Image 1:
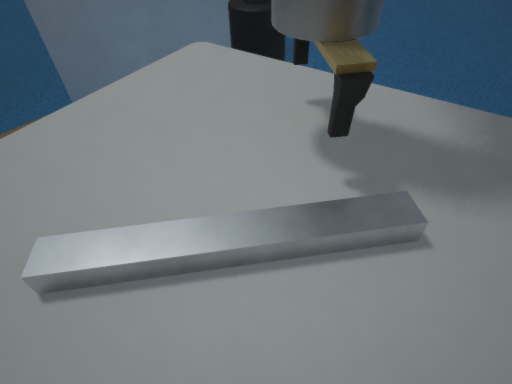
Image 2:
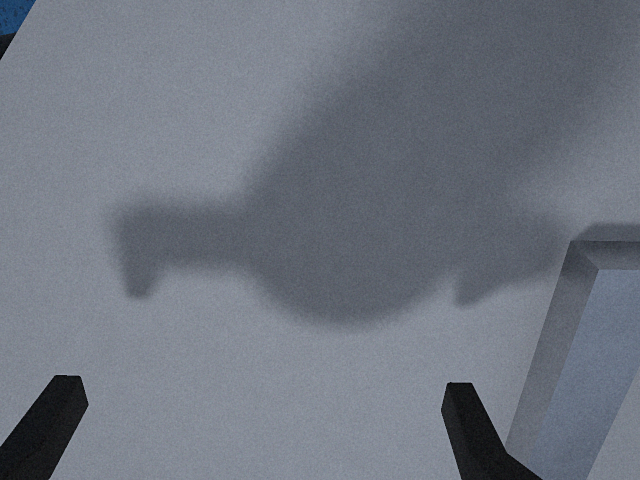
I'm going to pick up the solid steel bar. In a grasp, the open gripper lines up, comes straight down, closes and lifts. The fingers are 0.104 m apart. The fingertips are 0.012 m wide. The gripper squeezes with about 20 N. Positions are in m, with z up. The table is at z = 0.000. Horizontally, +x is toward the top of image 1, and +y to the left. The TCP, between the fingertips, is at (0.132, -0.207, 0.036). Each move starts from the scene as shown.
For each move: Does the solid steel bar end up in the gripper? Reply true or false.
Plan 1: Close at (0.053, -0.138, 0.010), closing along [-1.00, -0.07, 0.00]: false
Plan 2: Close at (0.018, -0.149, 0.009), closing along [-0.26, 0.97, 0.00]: false
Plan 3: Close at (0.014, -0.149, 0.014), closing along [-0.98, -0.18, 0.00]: true
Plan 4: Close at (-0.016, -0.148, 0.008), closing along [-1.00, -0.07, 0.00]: true
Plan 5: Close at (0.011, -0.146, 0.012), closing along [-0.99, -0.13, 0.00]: true
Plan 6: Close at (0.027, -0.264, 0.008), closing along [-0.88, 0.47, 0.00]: false
